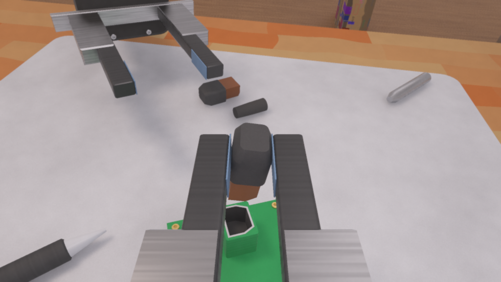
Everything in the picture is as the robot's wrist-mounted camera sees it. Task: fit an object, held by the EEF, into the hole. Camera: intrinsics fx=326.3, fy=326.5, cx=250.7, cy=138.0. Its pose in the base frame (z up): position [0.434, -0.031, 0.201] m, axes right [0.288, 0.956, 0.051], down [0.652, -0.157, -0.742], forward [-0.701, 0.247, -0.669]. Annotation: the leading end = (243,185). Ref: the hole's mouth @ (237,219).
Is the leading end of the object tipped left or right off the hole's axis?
left
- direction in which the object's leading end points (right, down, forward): [-0.15, 0.65, 0.74]

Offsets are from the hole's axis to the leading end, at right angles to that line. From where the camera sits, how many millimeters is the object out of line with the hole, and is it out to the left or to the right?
2.2 mm, to the right

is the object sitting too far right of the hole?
yes

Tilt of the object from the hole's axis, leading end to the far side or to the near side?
far side

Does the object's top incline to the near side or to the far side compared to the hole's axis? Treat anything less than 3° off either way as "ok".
near side
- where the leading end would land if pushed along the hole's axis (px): (240,230)
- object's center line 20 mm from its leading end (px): (248,162)

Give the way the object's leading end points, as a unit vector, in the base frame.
[-0.14, -0.07, -0.99]

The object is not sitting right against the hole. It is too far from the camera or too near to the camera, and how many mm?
Too near to the camera, by 7.9 mm.

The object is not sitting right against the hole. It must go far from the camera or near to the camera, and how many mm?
Far from the camera, by 7.9 mm.

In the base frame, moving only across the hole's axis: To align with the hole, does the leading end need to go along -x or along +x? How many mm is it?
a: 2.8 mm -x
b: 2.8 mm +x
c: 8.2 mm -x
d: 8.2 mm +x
c

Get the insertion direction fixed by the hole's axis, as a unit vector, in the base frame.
[0.00, 0.00, -1.00]
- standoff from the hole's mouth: 43.1 mm

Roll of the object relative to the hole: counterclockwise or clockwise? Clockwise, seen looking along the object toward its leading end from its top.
clockwise

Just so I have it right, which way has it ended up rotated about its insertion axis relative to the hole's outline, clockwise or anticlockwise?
Clockwise
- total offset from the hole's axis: 8.2 mm
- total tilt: 8.8°
